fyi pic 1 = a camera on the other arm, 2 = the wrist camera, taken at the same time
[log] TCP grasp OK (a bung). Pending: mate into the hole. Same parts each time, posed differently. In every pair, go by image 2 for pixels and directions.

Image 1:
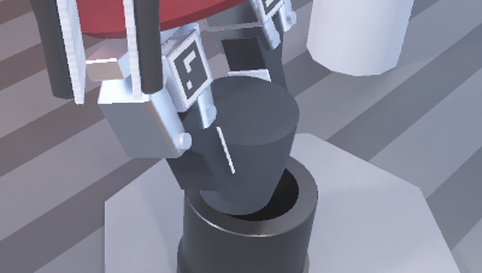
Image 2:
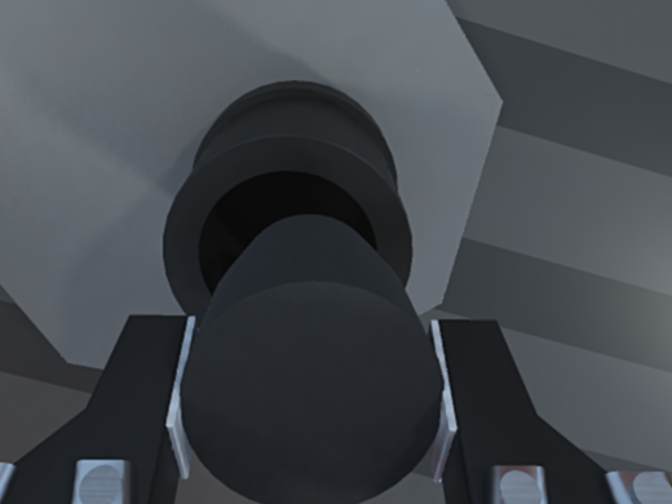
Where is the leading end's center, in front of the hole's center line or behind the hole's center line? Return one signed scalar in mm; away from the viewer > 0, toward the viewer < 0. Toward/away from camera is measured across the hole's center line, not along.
4.1
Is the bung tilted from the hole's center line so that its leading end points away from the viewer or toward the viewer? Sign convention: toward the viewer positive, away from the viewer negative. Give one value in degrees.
-1
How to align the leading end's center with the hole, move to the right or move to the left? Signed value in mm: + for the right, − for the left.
-4.2
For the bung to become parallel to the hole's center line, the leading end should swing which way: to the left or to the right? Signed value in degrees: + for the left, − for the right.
-1
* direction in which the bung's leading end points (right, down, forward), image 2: [-0.03, -0.24, 0.97]

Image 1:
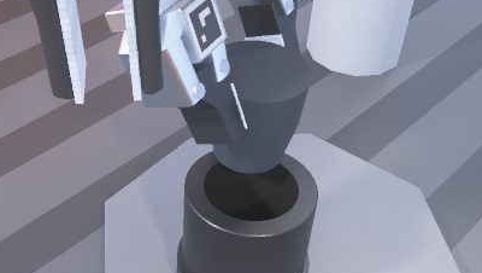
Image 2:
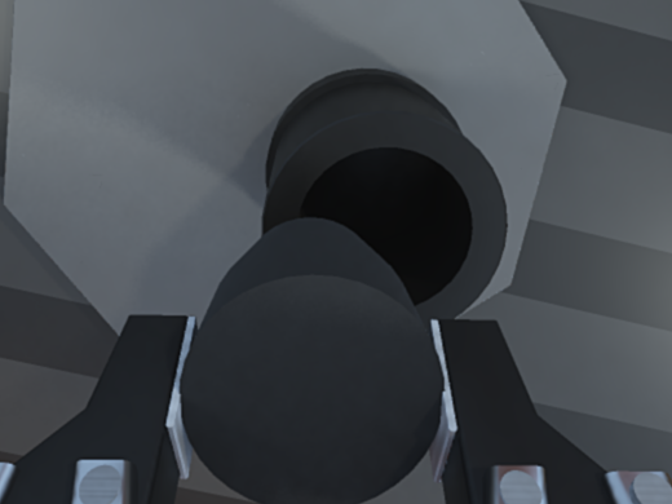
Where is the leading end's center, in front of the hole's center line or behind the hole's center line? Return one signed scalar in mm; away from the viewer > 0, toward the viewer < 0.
6.9
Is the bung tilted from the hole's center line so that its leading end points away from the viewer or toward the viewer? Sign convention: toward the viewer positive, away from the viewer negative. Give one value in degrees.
-2
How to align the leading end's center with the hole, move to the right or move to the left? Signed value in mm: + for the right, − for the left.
15.5
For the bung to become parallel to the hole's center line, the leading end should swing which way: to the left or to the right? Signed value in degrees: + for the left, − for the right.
-1
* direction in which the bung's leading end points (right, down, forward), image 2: [-0.02, -0.21, 0.98]

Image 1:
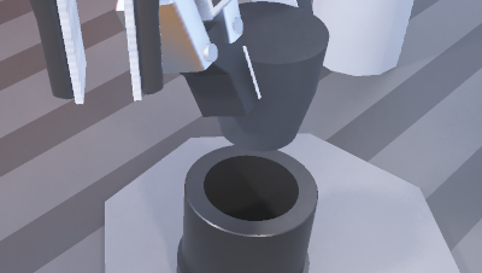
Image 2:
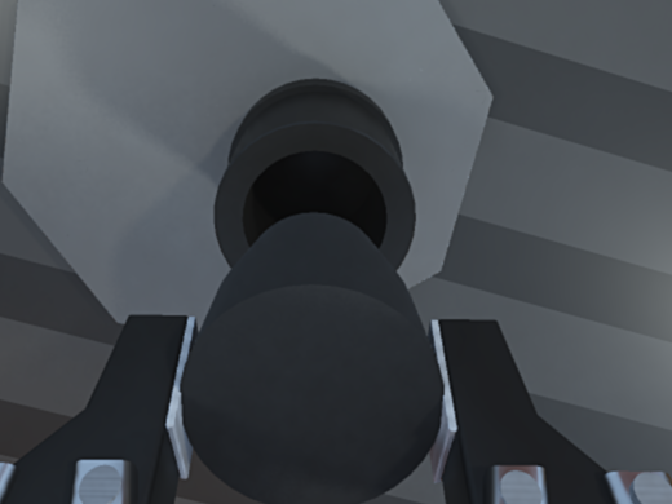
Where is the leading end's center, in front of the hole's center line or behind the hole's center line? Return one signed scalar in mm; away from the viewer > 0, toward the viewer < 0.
0.0
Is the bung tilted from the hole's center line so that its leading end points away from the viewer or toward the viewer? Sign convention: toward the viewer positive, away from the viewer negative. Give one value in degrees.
0
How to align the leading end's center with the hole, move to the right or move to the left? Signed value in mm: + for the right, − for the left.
0.0
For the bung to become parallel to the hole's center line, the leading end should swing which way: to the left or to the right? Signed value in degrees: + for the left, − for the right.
0
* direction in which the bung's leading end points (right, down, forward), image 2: [0.00, -0.26, 0.96]
